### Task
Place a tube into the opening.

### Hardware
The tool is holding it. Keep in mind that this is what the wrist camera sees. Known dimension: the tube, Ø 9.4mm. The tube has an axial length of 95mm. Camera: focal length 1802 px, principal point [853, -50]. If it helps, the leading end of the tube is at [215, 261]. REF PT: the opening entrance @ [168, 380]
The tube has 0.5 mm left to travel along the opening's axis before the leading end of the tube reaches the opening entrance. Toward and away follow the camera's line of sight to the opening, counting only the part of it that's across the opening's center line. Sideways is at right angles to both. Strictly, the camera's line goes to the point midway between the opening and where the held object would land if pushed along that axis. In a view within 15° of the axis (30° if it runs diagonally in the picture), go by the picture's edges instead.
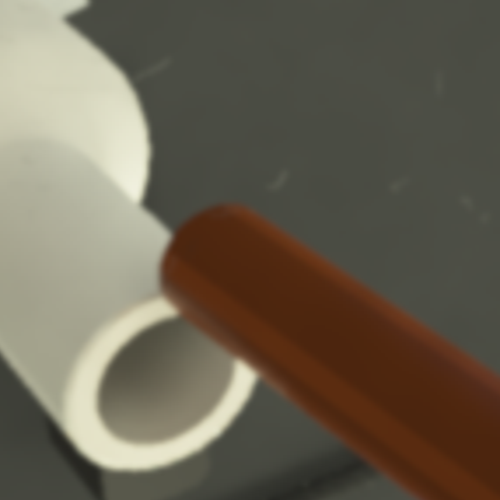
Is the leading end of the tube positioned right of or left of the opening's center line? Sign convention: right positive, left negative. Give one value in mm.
9

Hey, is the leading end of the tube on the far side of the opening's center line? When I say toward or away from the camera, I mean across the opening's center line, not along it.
No

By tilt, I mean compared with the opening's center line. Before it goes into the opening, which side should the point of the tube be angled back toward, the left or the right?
It should be angled back toward the right.

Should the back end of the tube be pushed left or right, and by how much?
Left, 4.2°

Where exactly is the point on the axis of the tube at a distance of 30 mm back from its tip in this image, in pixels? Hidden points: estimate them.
[434, 419]

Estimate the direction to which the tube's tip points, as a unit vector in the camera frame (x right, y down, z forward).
[-0.72, -0.24, 0.65]

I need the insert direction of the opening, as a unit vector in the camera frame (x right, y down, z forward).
[-0.68, -0.30, 0.67]

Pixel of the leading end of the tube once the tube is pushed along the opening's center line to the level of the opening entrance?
[212, 258]

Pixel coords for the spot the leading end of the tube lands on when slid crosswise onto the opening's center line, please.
[171, 383]
